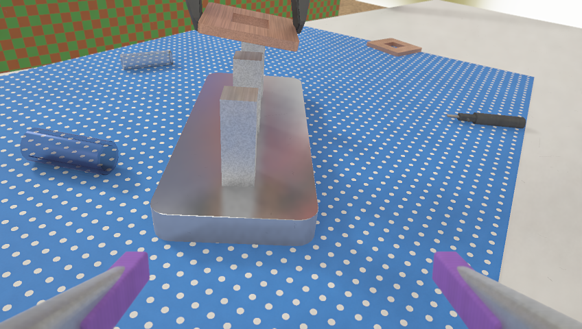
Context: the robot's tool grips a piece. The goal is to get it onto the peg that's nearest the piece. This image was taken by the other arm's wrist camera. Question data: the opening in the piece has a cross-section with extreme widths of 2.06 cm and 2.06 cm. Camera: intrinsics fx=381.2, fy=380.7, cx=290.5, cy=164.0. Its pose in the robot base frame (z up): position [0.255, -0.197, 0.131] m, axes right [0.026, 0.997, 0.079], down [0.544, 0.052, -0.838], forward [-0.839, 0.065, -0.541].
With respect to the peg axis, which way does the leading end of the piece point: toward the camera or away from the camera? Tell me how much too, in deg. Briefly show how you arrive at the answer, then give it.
If it were straight, the piece would be seen about 76° from end-on
It's seen about 76° from end-on
Its tail end leans 76 - 76 = 0°
Answer: 0°
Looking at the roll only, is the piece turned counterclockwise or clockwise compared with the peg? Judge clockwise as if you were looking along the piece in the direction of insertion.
counterclockwise
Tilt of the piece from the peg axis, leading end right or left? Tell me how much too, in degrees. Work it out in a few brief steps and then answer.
Leading end at (249, 29)
10 mm back along its center line: (252, 11)
If it were straight, that would be at (249, 11)
The difference has a component of 2.4 px right
At about 1.84 px/mm, that's 2.4 / 1.84 = 1.3 mm
Its tail end leans asin(1.3 / 10) = 7° that way, so its leading end points left
Answer: left, 7°
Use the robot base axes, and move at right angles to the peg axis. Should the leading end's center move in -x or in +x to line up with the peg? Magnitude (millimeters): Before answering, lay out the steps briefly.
Move right ≈ -0.4 mm, along [-0.06, 1.00, 0.00]
Move away from the camera ≈ -2.7 mm, along [-1.00, -0.06, 0.00]
x: -0.4 × -0.06 + -2.7 × -1.0 = 2.7 mm
Answer: +x, 2.7 mm
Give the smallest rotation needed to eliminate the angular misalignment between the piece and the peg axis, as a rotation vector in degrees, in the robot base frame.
[8, 0, 0]
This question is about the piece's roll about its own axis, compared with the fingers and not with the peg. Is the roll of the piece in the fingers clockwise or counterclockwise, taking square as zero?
clockwise
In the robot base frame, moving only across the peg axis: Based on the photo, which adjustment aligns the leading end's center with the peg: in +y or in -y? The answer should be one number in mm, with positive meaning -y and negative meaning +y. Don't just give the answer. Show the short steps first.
Move right ≈ -0.4 mm, along [-0.06, 1.00, 0.00]
Move away from the camera ≈ -2.7 mm, along [-1.00, -0.06, 0.00]
y: -0.4 × 1.0 + -2.7 × -0.06 = -0.2 mm
Answer: 0.2
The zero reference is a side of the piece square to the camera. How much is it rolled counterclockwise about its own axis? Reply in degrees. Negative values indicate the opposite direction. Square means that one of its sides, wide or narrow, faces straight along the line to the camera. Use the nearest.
1
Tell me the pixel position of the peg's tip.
(248, 55)
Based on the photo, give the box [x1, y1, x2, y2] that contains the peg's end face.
[232, 50, 262, 60]
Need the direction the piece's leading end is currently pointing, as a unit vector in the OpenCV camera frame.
[-0.21, 0.82, 0.53]
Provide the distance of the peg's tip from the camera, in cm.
23.0 cm
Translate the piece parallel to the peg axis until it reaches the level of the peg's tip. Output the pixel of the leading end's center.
(249, 54)
